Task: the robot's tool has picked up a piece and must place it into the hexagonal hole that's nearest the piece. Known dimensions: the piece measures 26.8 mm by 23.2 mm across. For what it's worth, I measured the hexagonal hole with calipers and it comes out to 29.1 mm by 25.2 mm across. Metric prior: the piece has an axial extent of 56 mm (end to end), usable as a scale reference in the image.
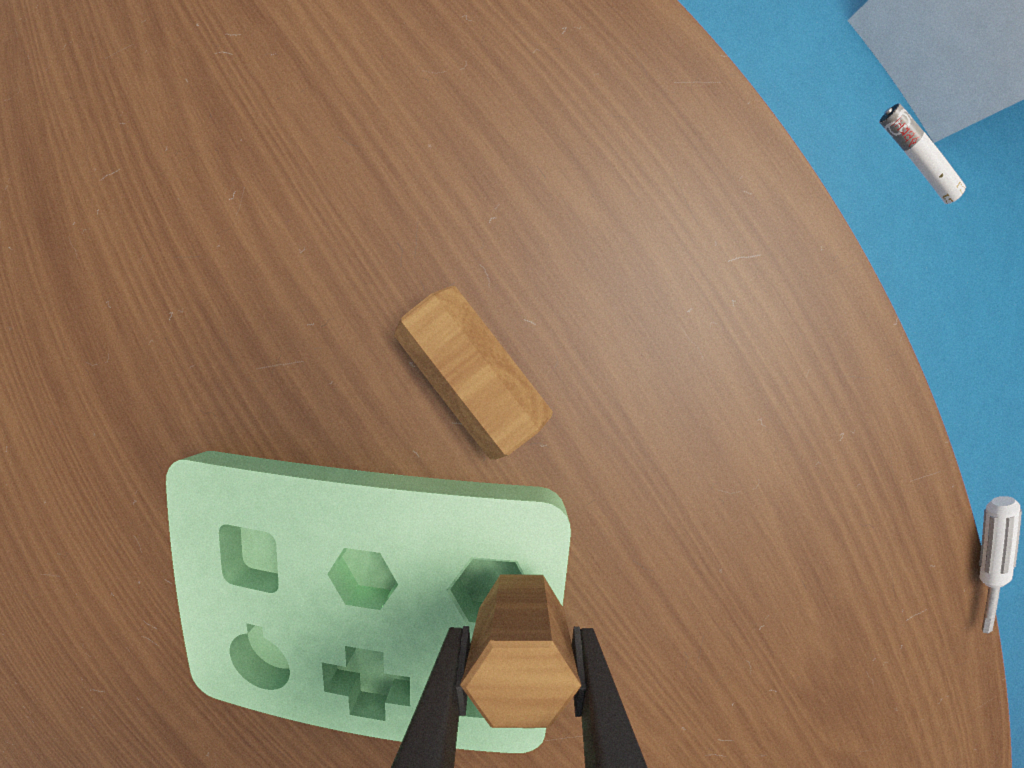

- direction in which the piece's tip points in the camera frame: [0.03, 0.09, 1.00]

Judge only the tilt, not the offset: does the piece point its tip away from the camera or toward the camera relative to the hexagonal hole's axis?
away
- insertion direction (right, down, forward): [0.02, -0.05, 1.00]

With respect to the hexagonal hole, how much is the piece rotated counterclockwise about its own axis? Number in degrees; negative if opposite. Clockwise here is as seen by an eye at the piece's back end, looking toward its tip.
4
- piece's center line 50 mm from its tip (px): (520, 677)

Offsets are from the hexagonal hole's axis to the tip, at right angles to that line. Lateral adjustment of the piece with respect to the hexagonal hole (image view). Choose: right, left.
Left

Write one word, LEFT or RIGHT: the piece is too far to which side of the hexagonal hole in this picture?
RIGHT
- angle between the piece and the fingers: 26°
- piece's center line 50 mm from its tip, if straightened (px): (521, 701)

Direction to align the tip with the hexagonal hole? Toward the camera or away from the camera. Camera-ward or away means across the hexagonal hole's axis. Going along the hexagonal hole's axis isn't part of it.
away

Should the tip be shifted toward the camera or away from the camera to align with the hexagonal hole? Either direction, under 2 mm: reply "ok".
away
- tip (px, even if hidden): (521, 607)
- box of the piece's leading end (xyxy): [486, 576, 556, 636]
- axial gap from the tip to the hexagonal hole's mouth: 14 mm
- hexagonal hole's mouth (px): (491, 594)
